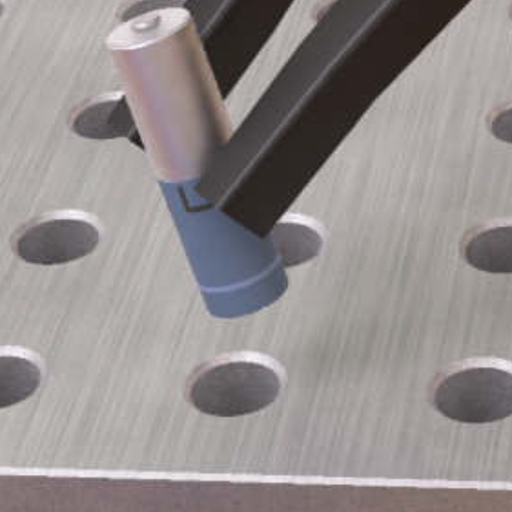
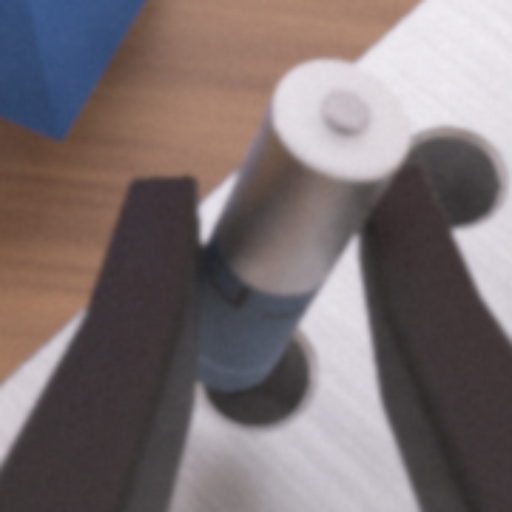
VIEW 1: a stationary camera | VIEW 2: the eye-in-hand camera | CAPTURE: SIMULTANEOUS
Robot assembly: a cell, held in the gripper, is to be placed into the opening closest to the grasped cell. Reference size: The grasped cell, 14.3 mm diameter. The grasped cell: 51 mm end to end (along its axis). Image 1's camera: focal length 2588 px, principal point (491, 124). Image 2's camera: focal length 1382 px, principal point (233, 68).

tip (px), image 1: (248, 296)
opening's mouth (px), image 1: (234, 383)
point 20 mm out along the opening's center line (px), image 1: (221, 288)
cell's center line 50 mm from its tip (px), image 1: (147, 26)
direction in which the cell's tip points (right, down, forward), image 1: [0.28, 0.88, 0.39]
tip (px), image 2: (223, 338)
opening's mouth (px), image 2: (255, 370)
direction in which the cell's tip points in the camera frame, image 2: [-0.24, 0.59, 0.77]
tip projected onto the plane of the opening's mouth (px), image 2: (225, 388)
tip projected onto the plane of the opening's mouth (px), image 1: (261, 388)
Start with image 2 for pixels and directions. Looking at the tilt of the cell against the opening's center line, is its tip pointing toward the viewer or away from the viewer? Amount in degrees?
toward, 5.4 degrees
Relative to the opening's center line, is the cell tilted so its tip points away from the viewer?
no
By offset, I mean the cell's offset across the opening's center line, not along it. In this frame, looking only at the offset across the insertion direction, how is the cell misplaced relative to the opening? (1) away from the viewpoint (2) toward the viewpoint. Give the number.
2
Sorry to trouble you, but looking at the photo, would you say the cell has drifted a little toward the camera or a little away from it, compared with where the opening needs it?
toward
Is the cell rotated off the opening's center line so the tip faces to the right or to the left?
left
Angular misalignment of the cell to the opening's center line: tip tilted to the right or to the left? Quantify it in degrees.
left, 14.5 degrees
